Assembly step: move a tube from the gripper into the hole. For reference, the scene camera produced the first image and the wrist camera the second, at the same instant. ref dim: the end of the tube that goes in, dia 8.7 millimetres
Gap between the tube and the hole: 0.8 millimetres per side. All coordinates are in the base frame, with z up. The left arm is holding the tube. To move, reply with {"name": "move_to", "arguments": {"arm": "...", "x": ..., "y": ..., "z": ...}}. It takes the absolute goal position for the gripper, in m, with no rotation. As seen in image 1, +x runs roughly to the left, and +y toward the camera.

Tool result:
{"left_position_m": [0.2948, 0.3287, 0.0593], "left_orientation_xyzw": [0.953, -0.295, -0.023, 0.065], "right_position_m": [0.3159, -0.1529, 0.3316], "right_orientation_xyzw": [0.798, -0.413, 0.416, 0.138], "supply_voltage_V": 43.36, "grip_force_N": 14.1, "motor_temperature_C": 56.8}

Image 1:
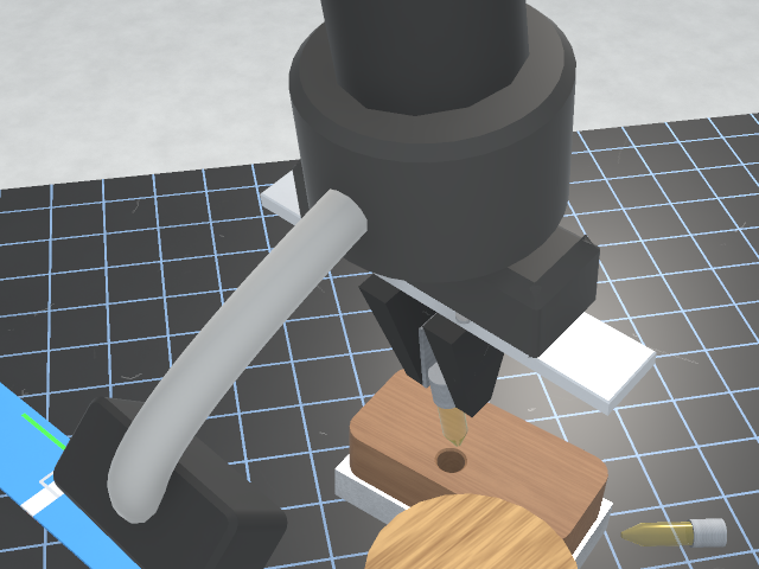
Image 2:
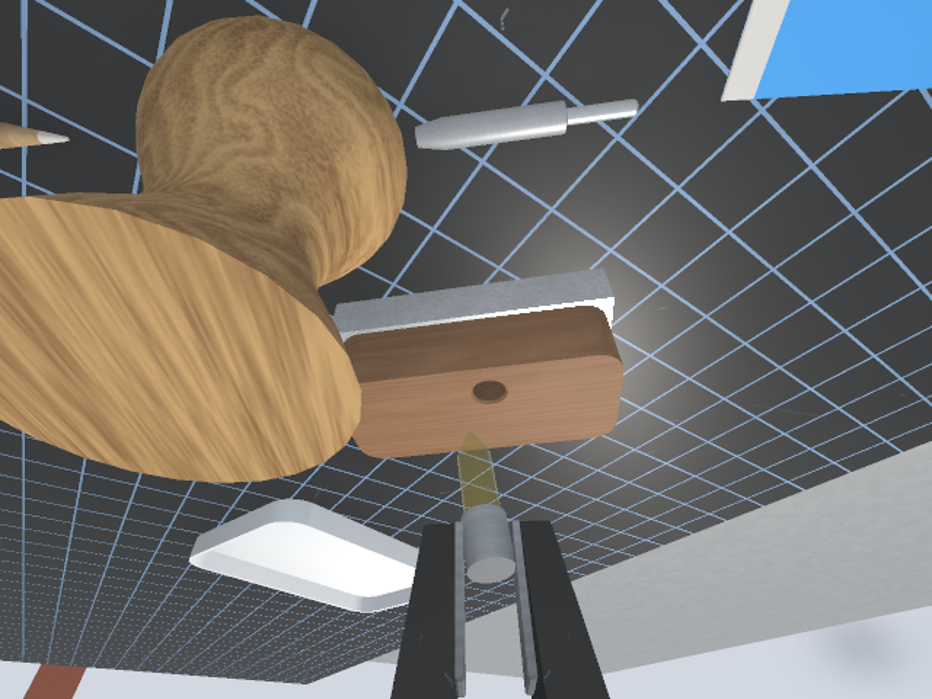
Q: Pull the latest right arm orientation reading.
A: [0.798, -0.413, 0.416, 0.138]

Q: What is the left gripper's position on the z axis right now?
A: 0.0593

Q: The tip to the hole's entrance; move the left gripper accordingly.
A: {"name": "move_to", "arguments": {"arm": "left", "x": 0.2968, "y": 0.3207, "z": 0.0408}}
